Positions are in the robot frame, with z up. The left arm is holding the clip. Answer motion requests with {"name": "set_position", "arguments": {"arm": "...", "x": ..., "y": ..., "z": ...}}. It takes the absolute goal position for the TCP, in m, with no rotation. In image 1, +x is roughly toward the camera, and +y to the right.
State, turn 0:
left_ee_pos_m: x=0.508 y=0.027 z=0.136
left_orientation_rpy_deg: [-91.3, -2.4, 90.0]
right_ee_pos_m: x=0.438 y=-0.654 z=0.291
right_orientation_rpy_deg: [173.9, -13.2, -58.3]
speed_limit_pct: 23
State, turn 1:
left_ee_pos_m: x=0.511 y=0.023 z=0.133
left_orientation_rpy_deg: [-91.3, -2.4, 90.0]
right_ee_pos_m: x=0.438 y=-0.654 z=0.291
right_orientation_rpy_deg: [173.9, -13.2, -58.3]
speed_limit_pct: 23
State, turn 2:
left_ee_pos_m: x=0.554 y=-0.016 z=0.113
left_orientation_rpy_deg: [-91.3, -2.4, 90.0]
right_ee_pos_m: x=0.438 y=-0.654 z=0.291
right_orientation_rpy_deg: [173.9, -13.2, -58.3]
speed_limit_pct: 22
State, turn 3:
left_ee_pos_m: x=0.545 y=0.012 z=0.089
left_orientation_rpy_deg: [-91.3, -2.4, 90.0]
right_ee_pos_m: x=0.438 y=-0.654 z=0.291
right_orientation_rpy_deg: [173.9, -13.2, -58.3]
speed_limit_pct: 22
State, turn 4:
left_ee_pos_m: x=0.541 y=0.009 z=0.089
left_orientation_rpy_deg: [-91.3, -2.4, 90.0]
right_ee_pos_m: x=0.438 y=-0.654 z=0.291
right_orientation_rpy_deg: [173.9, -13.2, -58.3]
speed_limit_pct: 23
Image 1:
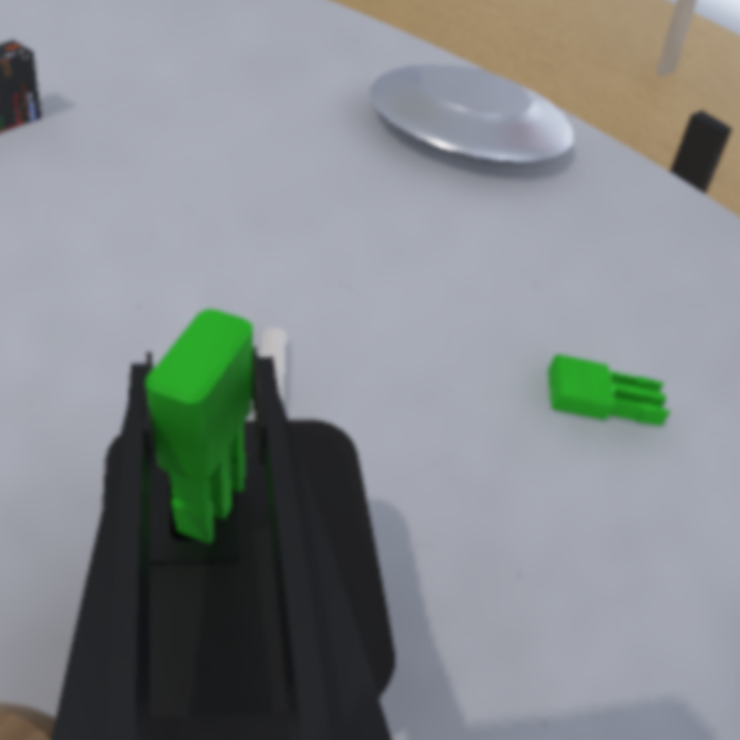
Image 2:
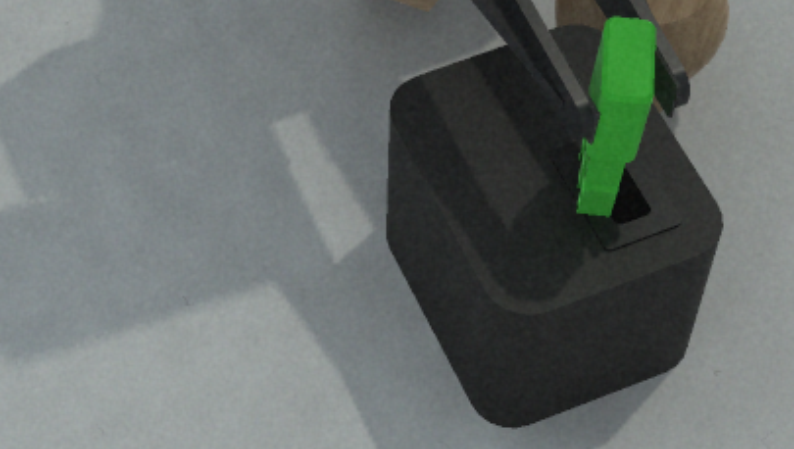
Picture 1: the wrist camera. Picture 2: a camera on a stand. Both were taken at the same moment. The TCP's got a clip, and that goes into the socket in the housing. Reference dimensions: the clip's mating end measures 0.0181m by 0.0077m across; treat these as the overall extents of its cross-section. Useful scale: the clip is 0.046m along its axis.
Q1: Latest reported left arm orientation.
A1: [-91.3, -2.4, 90.0]
